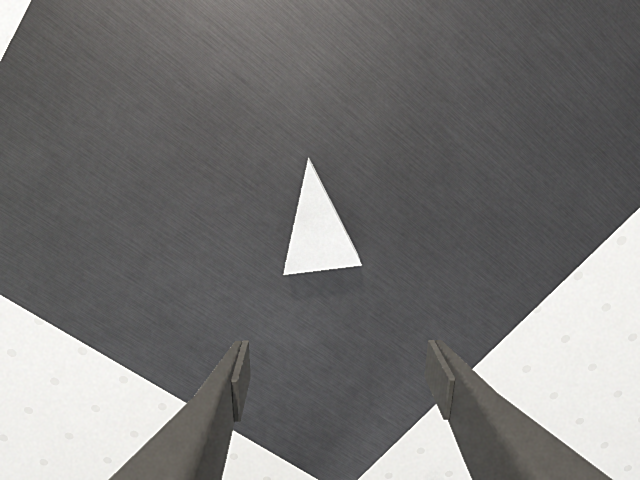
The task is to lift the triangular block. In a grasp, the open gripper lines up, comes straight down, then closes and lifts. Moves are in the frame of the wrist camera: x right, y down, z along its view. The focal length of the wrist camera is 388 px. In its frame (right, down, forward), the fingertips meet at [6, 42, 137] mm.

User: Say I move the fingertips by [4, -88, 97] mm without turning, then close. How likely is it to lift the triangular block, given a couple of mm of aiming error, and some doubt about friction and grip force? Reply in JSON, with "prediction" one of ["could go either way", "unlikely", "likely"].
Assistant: {"prediction": "likely"}

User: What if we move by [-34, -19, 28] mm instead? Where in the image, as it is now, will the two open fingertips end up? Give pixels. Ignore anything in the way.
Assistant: [181, 294] and [327, 294]

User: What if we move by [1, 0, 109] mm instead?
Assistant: [282, 306] and [380, 306]
